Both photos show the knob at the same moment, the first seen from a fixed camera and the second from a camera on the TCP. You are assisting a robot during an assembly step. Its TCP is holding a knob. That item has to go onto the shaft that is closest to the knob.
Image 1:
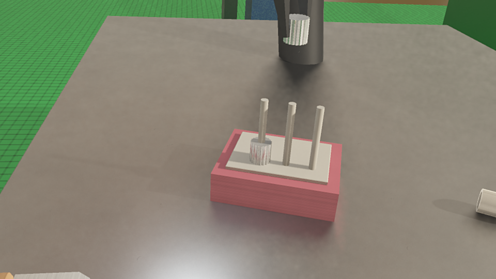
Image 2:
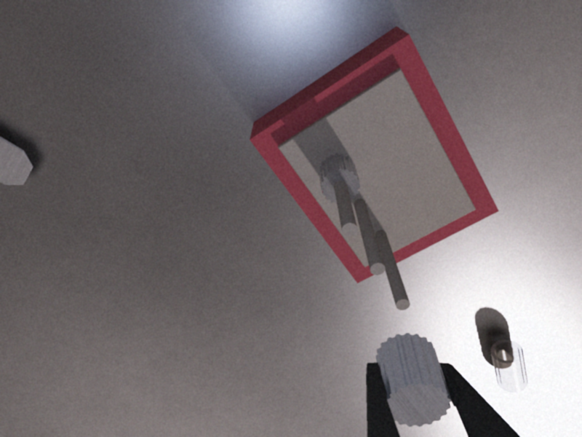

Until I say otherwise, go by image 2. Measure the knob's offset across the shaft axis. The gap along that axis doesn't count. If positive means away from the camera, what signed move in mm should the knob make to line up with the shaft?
+4 mm
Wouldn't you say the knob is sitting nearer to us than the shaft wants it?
Yes
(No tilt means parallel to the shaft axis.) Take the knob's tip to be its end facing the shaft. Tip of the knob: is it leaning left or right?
Right.
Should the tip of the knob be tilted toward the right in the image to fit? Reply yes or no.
no
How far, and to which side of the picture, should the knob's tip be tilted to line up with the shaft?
2° to the left
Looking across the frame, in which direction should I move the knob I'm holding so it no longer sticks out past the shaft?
To the left.
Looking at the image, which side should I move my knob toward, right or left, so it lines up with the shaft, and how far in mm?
Left, 1 mm
